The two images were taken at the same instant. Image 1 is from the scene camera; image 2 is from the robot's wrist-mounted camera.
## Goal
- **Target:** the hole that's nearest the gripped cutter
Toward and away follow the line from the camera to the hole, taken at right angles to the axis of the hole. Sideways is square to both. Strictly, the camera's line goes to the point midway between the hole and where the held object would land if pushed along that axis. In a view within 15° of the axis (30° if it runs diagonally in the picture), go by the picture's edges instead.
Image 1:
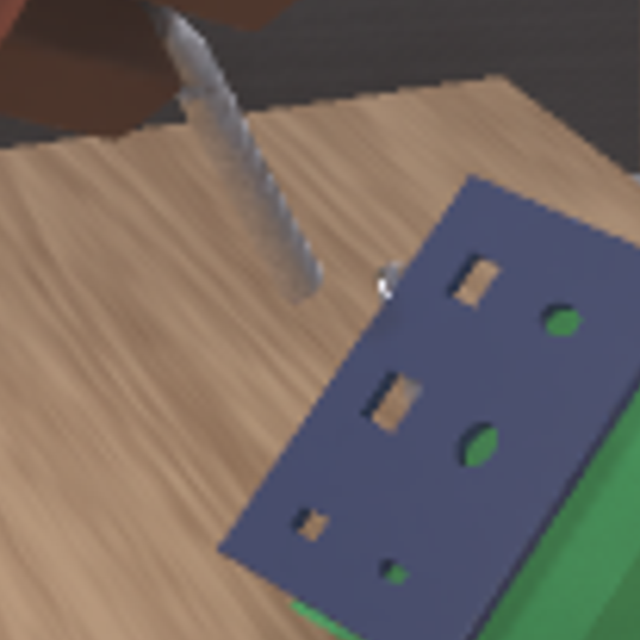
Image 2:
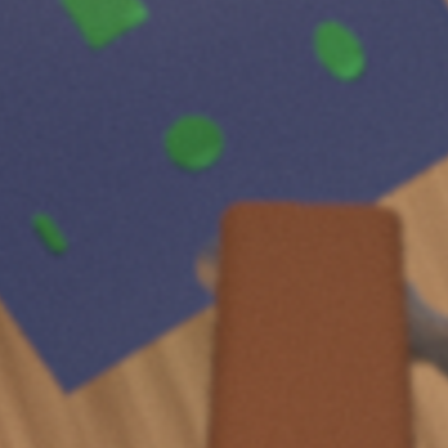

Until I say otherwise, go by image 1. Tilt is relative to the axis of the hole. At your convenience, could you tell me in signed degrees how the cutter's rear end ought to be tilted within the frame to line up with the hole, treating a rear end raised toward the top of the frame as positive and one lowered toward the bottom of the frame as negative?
-20°
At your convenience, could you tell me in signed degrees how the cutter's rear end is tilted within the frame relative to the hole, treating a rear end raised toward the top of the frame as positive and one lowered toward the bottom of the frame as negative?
+20°
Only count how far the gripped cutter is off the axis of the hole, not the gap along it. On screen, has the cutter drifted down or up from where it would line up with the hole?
Up
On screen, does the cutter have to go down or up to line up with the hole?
Down
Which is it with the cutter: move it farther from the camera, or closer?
Move it farther from the camera, 2 mm.
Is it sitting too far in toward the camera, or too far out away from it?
Too far in toward the camera
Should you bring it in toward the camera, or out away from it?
Out away from it
